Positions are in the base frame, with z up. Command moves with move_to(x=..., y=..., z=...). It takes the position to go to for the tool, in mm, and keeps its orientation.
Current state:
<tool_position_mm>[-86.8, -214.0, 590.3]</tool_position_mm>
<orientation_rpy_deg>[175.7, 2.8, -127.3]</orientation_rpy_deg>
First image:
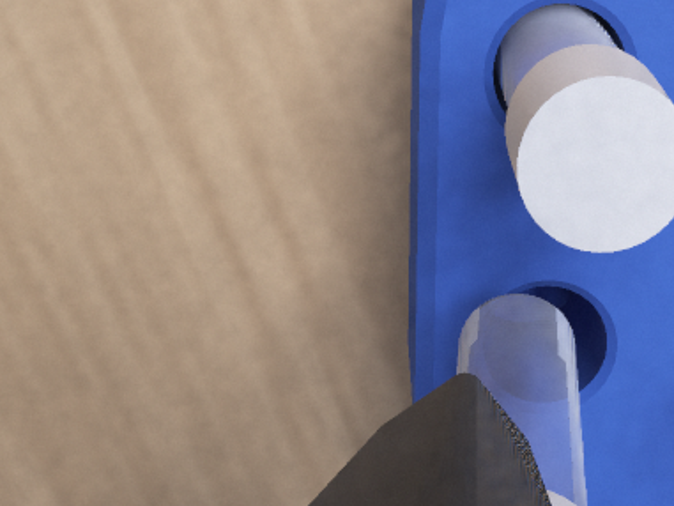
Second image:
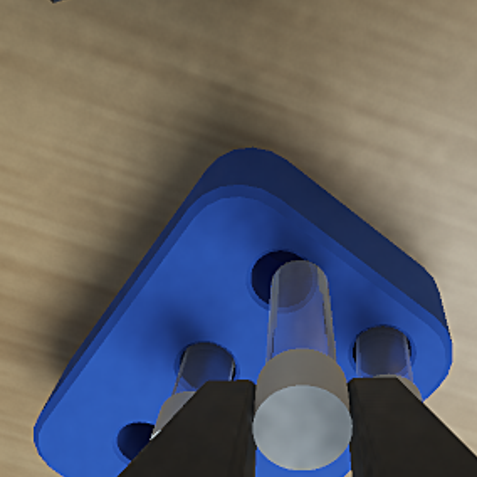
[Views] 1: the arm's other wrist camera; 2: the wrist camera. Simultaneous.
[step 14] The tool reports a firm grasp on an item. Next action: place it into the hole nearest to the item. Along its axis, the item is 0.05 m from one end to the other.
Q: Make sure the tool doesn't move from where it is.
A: move_to(x=-86.8, y=-214.0, z=590.3)
